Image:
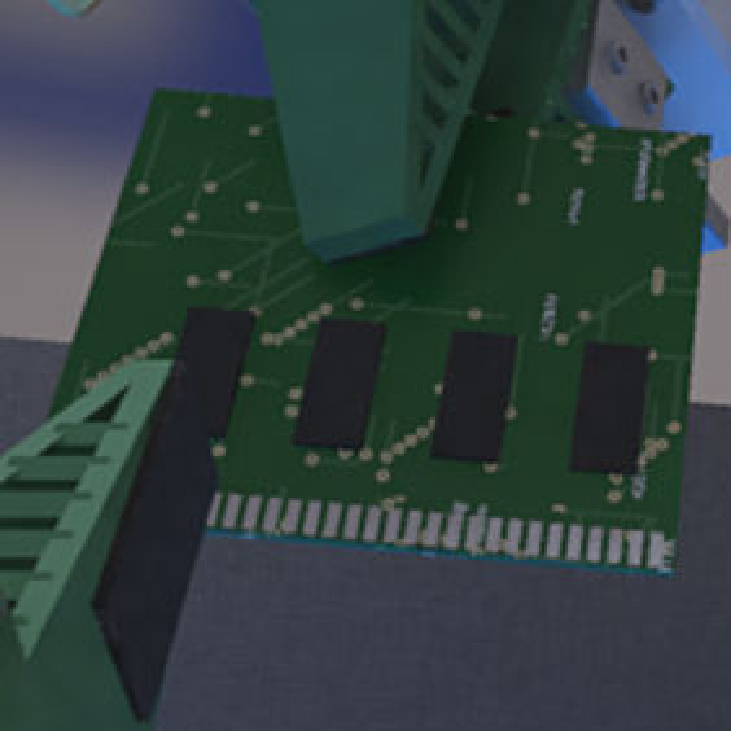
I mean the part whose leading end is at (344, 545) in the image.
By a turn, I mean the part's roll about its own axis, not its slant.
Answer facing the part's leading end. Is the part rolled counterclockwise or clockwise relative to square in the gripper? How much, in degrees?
31 deg clockwise
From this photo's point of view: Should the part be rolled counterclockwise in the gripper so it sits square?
Yes
